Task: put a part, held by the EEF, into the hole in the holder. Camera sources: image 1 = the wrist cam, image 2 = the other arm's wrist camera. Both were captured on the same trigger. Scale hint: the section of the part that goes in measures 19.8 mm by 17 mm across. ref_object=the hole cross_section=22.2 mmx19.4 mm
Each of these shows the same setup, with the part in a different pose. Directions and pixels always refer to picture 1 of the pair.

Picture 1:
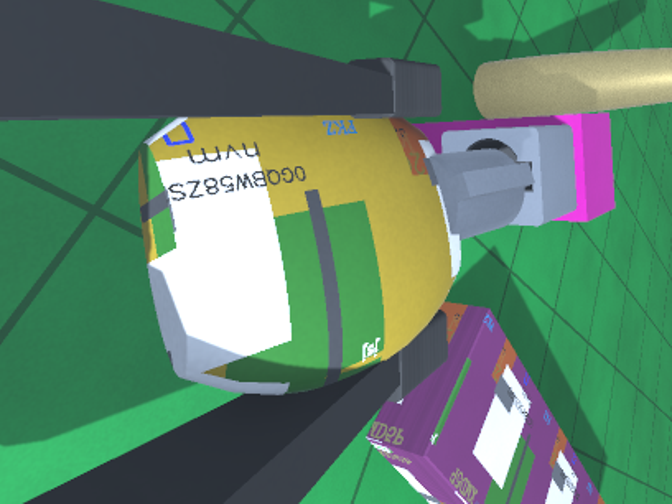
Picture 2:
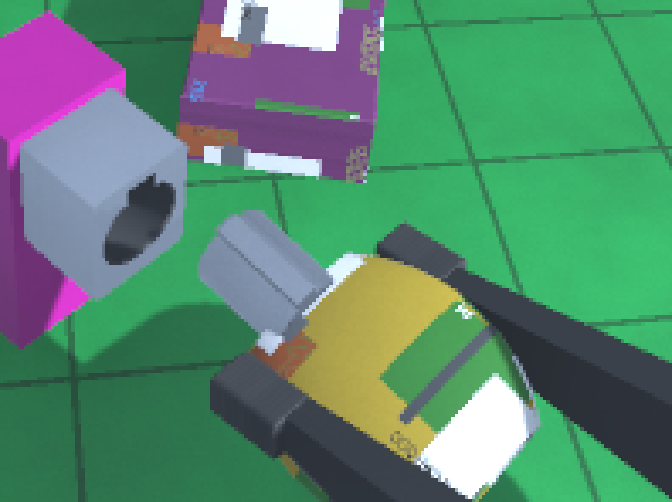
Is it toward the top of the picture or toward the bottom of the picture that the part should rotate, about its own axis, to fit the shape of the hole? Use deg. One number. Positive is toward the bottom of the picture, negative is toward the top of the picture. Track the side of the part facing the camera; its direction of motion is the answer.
18
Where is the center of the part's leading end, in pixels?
(493, 187)
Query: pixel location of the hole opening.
(489, 176)

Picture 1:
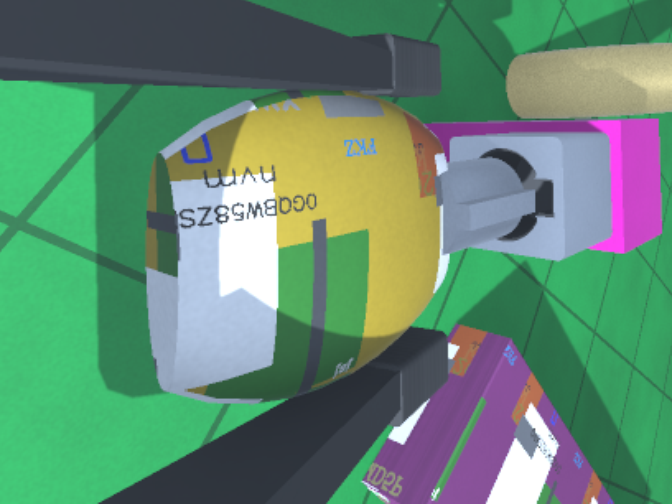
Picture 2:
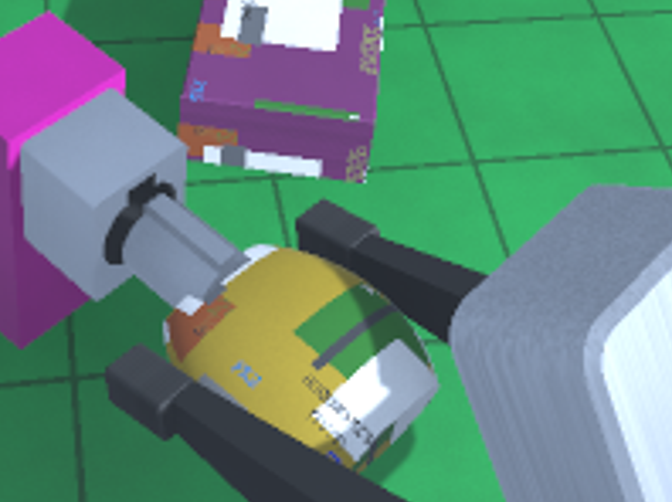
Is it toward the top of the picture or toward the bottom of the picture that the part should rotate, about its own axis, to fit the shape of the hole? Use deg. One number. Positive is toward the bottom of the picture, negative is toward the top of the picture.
0
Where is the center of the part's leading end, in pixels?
(493, 196)
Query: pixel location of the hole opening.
(502, 194)

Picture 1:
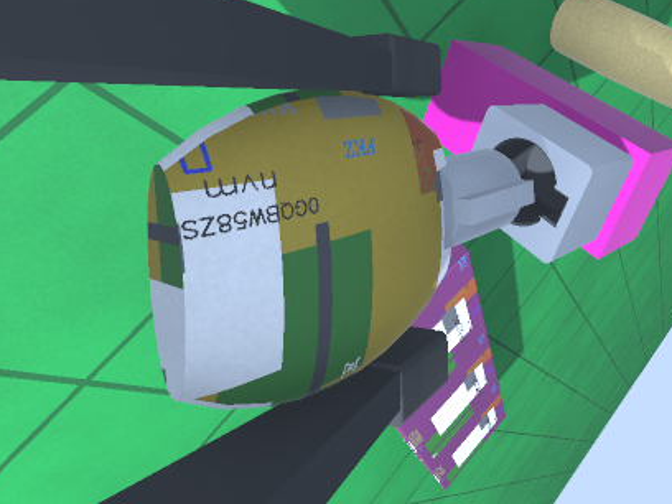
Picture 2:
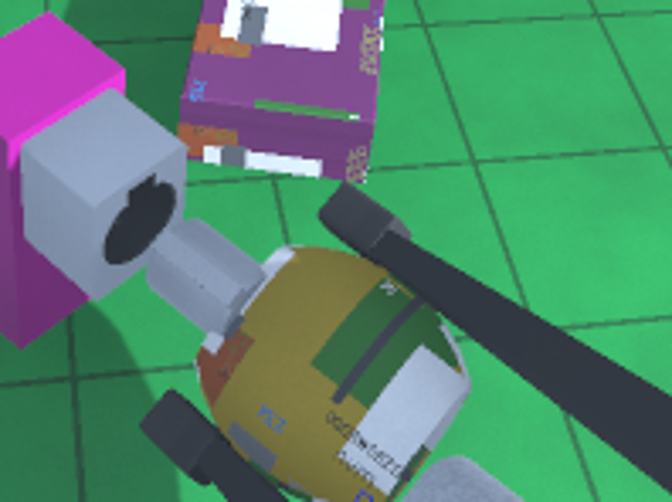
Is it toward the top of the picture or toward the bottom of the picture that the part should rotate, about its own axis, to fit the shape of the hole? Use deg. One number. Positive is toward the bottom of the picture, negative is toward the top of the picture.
29
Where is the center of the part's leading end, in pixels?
(491, 187)
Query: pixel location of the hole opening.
(518, 182)

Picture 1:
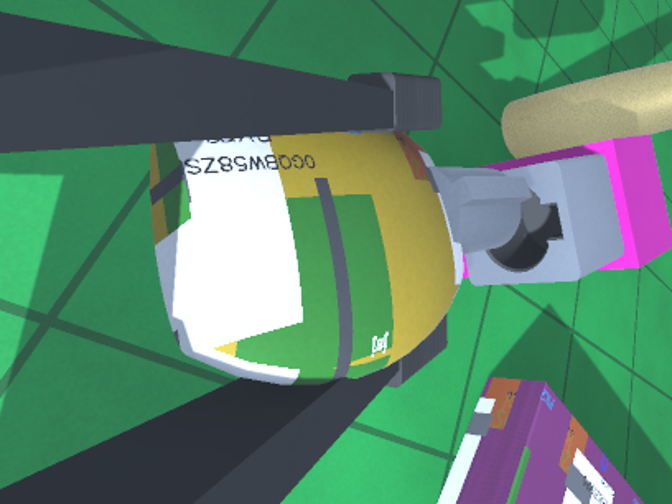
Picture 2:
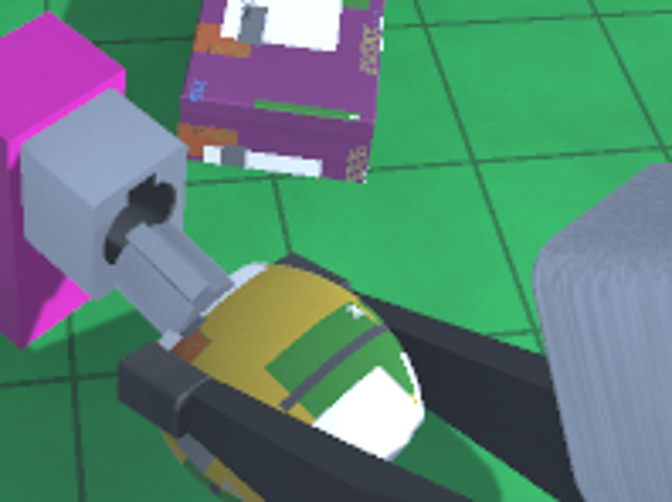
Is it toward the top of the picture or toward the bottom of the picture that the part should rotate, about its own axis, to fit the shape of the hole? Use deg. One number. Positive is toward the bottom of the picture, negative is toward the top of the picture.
16
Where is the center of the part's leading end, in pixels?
(489, 208)
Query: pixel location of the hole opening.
(511, 226)

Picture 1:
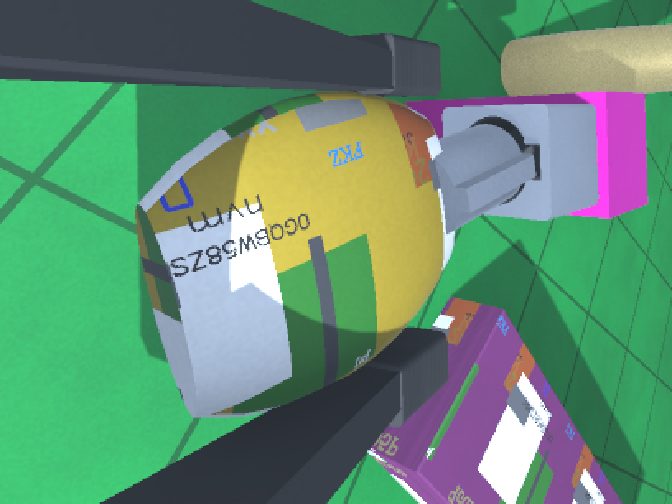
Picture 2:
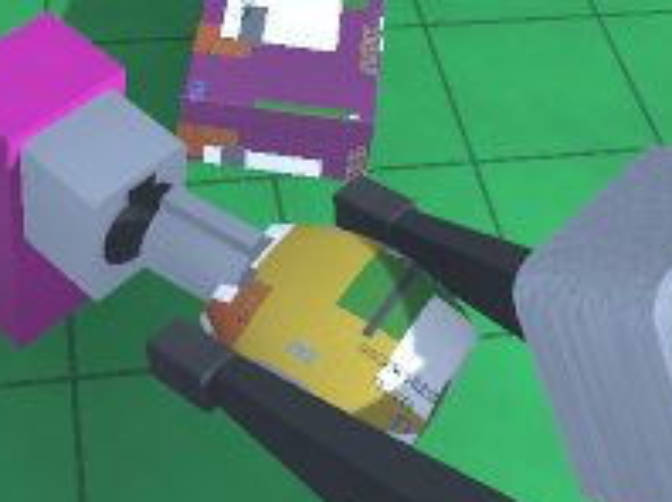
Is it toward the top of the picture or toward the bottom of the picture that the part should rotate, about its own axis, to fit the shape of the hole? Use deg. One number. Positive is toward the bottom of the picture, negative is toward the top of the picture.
-1
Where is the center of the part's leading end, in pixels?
(493, 161)
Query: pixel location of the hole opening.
(493, 160)
